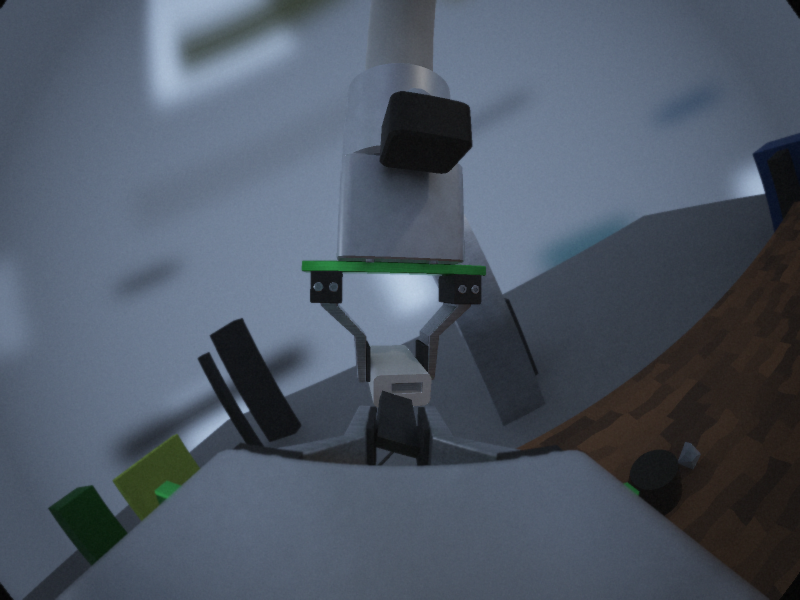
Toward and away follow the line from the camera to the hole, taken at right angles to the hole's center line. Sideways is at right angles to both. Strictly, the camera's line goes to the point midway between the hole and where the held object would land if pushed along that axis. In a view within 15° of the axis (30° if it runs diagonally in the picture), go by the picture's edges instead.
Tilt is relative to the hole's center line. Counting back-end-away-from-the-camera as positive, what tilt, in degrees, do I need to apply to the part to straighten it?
9 degrees
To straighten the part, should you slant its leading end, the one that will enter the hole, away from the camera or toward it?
toward
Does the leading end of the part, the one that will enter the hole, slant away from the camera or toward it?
away
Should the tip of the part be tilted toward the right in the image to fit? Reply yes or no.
no
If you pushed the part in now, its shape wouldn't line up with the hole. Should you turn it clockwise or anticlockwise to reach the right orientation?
Turn it anticlockwise.
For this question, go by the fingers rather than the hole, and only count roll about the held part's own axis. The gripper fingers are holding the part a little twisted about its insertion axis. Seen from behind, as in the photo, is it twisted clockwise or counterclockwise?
Clockwise
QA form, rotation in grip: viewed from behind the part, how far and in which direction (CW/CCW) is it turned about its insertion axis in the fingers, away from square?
18° CW
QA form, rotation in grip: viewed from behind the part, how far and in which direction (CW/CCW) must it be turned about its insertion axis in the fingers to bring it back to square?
18° CCW
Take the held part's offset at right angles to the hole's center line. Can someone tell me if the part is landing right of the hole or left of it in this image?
It's landing left of it.
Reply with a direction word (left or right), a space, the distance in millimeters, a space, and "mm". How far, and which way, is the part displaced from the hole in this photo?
left 8 mm
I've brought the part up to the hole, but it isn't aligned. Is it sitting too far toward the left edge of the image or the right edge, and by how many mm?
The left edge, 8 mm
